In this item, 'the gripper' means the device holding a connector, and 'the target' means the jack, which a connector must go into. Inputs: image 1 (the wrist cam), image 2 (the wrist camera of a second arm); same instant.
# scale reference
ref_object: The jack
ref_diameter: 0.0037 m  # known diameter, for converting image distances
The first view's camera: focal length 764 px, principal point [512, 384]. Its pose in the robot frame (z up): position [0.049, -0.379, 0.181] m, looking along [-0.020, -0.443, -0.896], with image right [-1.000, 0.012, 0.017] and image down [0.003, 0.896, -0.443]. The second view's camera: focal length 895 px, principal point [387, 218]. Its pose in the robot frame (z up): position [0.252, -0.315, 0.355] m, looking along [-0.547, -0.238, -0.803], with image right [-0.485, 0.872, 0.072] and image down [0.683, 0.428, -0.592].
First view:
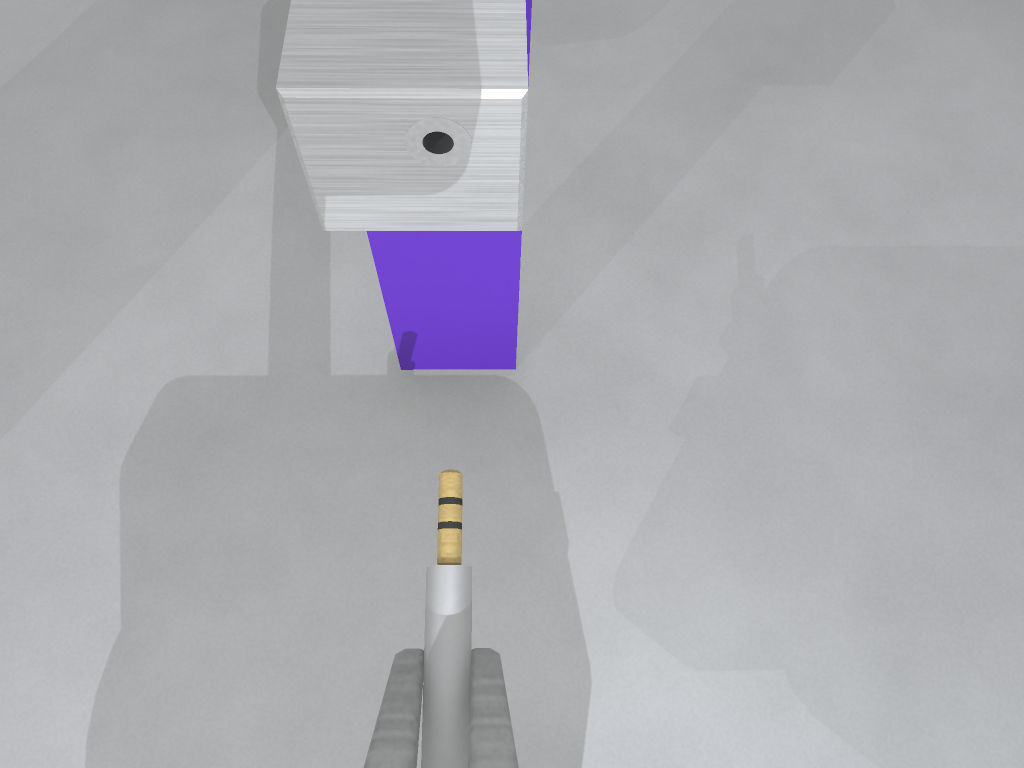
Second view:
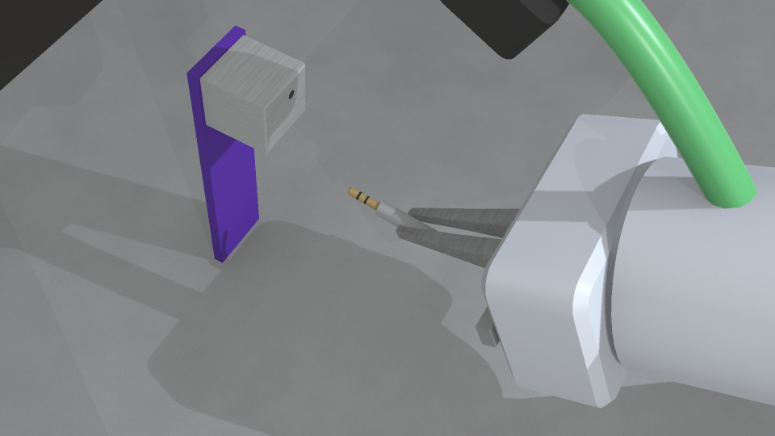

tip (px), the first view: [450, 471]
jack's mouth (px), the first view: [438, 142]
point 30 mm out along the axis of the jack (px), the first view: [428, 367]
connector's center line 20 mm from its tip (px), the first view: [448, 611]
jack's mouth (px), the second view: [291, 94]
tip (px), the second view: [349, 190]
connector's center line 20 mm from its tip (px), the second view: [392, 214]
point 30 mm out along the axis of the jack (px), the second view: [360, 127]
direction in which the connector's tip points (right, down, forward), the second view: [-0.86, -0.49, 0.15]
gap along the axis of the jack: 26.8 mm
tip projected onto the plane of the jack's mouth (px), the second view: [292, 162]
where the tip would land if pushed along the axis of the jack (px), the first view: [454, 317]
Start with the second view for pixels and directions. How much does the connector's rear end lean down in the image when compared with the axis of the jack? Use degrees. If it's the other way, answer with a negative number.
4
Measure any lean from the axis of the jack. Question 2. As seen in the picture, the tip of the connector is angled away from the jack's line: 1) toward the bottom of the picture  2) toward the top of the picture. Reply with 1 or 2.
2
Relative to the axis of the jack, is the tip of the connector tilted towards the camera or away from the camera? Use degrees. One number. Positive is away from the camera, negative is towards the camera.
-5
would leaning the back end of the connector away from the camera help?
no
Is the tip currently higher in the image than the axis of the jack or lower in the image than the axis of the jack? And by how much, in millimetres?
23.6 mm lower
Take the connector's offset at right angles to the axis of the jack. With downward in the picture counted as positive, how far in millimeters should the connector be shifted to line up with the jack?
-23.6 mm
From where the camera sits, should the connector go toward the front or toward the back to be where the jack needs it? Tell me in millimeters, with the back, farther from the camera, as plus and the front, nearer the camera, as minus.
-31.5 mm
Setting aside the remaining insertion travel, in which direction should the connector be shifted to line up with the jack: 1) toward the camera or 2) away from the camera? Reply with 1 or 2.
1
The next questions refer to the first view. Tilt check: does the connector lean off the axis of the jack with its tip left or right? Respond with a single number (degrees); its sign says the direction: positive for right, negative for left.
-1
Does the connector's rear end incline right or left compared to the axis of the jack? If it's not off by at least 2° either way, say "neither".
neither
